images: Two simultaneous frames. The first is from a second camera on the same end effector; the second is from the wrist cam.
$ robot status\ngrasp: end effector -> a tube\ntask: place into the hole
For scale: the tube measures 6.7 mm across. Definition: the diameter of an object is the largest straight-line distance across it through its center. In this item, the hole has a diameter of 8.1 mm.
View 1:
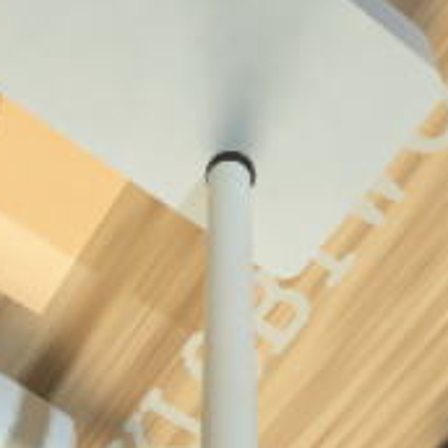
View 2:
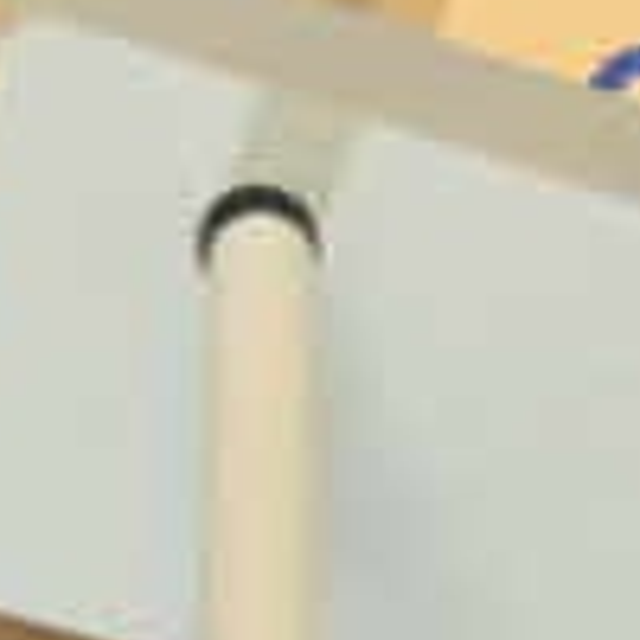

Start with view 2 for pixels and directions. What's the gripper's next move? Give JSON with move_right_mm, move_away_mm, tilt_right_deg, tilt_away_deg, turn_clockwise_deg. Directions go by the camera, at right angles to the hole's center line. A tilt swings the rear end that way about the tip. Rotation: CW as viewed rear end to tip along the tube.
{"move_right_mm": -0.2, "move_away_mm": -0.1, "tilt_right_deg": 0, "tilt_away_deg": 0, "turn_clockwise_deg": 0}
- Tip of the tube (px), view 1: (229, 181)
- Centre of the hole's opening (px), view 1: (230, 175)
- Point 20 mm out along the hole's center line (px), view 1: (230, 233)
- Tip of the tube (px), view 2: (261, 265)
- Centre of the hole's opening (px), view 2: (258, 245)
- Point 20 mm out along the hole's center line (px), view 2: (256, 389)
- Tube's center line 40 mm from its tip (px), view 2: (258, 585)
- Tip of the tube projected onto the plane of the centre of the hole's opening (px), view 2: (261, 247)
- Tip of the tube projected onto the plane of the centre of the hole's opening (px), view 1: (229, 174)
